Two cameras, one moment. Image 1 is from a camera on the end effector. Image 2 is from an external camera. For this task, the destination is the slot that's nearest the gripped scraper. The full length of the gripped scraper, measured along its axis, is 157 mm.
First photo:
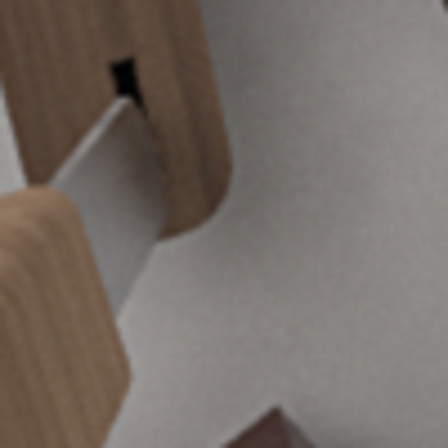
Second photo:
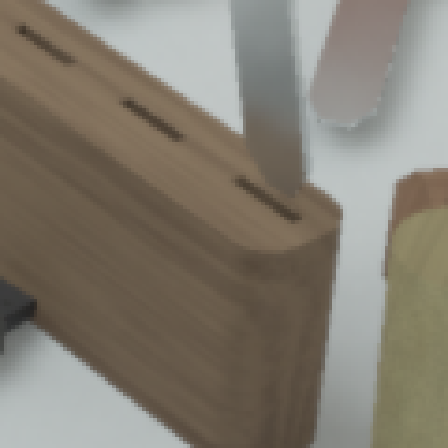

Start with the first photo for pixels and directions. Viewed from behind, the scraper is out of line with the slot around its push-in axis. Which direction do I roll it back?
Clockwise

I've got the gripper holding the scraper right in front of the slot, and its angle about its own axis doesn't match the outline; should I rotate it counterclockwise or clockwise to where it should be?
Rotate it 5° clockwise.

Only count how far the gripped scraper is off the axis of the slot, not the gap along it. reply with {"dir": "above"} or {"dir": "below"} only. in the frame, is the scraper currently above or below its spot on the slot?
{"dir": "below"}

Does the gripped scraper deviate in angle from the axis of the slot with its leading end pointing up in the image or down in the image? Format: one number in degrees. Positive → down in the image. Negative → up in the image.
-1

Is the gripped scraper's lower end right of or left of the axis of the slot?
Right

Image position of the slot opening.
[137, 127]

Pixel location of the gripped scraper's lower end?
[151, 146]

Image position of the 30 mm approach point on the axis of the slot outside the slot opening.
[151, 181]

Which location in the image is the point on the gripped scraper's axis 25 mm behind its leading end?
[121, 193]

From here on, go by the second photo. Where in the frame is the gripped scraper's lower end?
[281, 190]

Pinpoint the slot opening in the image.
[268, 198]

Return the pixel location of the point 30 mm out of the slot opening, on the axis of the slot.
[282, 65]

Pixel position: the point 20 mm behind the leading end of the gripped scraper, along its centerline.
[273, 108]

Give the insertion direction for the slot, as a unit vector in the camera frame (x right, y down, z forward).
[0.02, 0.82, 0.57]

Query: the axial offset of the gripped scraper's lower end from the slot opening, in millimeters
2.6

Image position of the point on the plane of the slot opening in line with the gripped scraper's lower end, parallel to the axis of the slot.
[280, 201]

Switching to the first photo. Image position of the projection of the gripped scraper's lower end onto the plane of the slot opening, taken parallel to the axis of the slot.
[150, 142]
